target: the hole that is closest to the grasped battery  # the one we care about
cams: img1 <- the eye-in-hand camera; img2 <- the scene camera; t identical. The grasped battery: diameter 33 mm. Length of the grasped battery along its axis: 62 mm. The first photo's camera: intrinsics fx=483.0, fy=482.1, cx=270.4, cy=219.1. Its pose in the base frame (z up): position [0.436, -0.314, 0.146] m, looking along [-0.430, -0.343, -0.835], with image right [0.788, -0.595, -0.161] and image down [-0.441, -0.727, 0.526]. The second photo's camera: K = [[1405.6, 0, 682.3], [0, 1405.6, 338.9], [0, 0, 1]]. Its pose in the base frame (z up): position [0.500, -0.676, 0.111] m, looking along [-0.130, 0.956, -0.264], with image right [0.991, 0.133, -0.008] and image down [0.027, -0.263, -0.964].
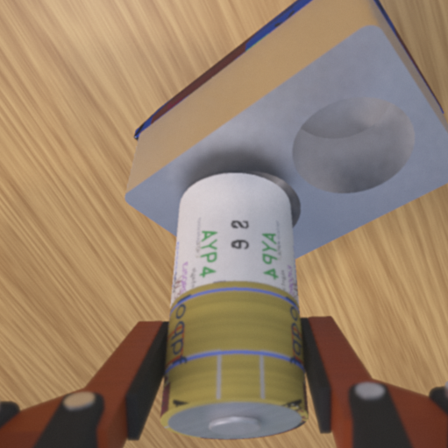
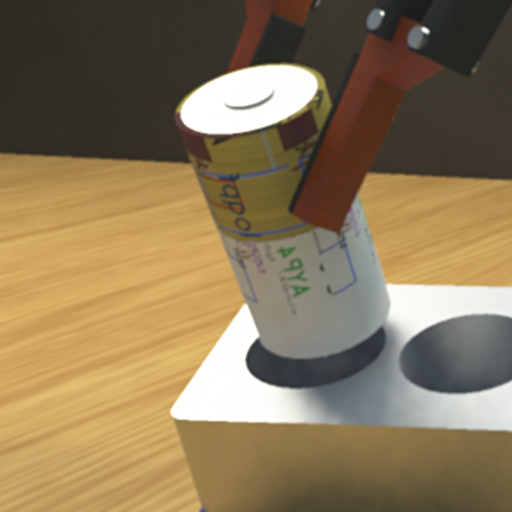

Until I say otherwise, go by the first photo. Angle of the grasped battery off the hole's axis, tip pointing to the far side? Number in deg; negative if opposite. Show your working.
If it were straight, the grasped battery would be seen about 46° from end-on
It's seen about 52° from end-on
Its rear end leans 52 - 46 = 6° to the far side, so its tip points to the near side
So: -6
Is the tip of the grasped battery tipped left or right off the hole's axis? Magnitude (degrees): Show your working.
Tip at (235, 209)
50 mm back along its center line: (235, 374)
If it were straight, that would be at (233, 365)
The difference has a component of 1.6 px right
At about 4.29 px/mm, that's 1.6 / 4.29 = 0.4 mm
Its rear end leans asin(0.4 / 50) = 0° that way
So: 0°
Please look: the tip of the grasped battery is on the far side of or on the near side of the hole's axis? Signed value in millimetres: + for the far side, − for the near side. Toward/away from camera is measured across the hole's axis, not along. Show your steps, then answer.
The first photo: tip at (235, 209), hole at (246, 211)
The second photo: tip at (325, 317), hole at (315, 347)
Let g be the gap along the axis, d the offset away from the first photo's camera, and s the offset to the right in the first photo
s ≈ -3.4 mm
In the first photo it looks -0.7 mm out along the axis: 0.72 g + 0.69 d + 0.01 s = -0.7
In the second photo it looks 6.8 mm out along the axis: 0.85 g - 0.21 d - 0.49 s = 6.8
Solving: g = 4.6 mm, d = -5.8 mm
So: -5.8
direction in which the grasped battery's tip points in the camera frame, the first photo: [-0.04, -0.80, 0.60]
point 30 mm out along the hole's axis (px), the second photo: (290, 241)
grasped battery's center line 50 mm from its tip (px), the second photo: (264, 141)
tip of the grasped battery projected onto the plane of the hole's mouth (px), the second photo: (328, 332)
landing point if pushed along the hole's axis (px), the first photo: (235, 198)
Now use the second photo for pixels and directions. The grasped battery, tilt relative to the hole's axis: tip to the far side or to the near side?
far side
